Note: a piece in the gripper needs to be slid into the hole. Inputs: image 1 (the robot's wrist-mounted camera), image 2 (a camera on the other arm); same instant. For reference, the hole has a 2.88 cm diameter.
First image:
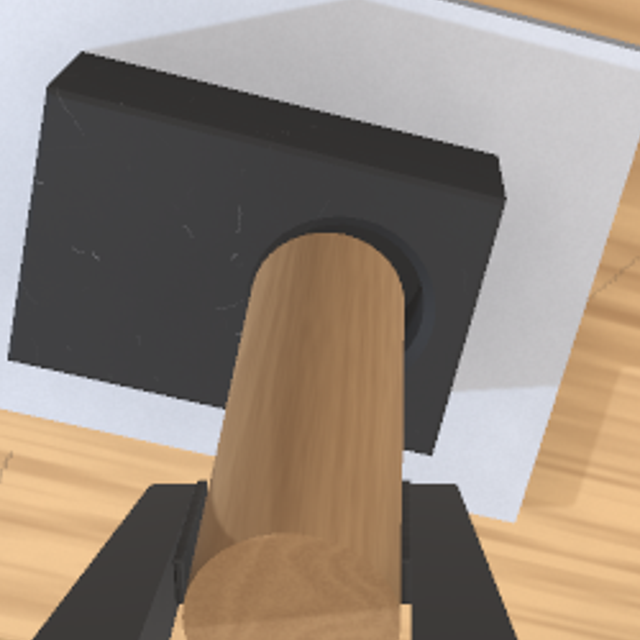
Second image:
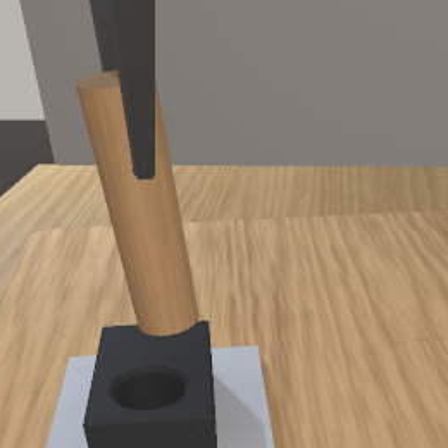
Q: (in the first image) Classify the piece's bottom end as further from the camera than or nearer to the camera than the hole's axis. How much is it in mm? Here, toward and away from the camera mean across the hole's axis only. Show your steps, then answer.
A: The first image: tip at (327, 303), hole at (340, 308)
The second image: tip at (168, 319), hole at (149, 386)
Let g be the gap along the axis, d the offset away from the first image's camera, and s the offset to the right in the first image
s ≈ -2.2 mm
In the first image it looks -0.4 mm out along the axis: 0.36 g + 0.93 d + 0.01 s = -0.4
In the second image it looks 24.0 mm out along the axis: 0.85 g + 0.01 d - 0.53 s = 24.0
Solving: g = 27.0 mm, d = -10.9 mm
Final answer: Nearer, 10.9 mm
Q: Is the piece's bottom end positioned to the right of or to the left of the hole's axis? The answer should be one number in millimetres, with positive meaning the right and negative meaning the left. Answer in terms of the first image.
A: -2.2
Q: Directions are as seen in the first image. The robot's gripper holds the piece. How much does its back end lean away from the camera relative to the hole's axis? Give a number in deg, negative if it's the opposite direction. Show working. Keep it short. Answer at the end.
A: If it were straight, the piece would be seen about 21° from end-on
It's seen about 26° from end-on
Its back end leans 26 - 21 = 5° further from the camera, so its tip points nearer to the camera
Final answer: 5
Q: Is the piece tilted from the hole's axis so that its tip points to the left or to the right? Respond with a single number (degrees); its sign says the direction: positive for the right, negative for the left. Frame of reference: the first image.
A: -1
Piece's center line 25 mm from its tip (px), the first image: (318, 382)
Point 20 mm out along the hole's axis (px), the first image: (335, 352)
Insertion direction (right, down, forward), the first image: [0.00, -0.44, 0.90]
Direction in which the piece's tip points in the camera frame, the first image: [0.00, -0.51, 0.86]
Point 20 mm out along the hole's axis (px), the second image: (142, 342)
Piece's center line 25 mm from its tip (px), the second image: (154, 255)
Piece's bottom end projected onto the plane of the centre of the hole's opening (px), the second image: (176, 380)
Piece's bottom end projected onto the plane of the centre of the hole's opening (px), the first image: (336, 246)
